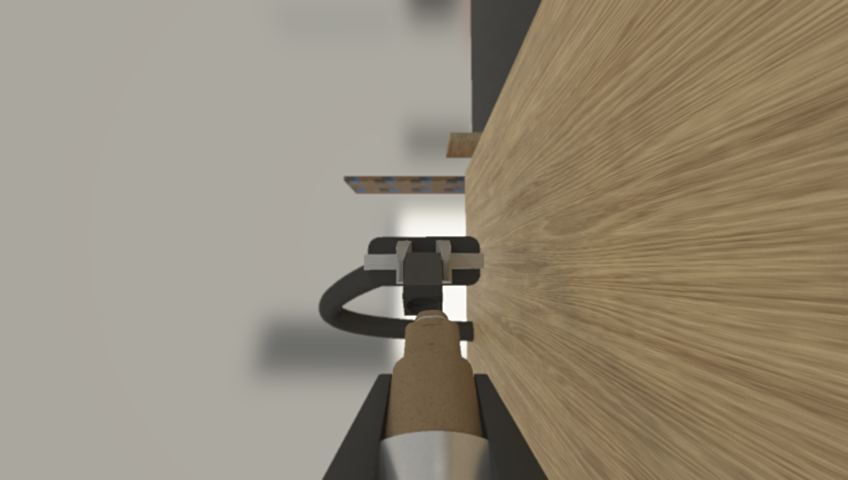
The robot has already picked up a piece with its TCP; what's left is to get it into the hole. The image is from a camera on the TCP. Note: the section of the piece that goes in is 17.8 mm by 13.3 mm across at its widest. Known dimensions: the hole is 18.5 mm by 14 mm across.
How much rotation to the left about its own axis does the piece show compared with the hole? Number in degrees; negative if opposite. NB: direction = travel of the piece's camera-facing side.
5
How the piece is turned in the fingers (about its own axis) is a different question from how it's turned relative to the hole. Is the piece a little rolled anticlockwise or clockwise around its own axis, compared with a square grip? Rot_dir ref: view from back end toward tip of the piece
anticlockwise
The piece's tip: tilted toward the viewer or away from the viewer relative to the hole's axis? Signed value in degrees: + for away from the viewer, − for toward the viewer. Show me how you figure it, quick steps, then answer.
If it were straight, the piece would be seen about 55° from end-on
It's seen about 46° from end-on
Its back end leans 55 - 46 = 9° toward the viewer, so its tip points away from the viewer
Answer: 9
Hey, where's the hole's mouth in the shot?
(423, 306)
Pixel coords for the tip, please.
(431, 318)
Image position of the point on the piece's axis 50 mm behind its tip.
(433, 416)
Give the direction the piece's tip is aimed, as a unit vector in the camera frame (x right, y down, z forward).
[0.02, -0.52, 0.85]
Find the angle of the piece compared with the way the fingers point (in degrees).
13 deg
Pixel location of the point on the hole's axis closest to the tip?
(422, 319)
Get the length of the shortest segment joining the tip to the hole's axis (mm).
4.7 mm
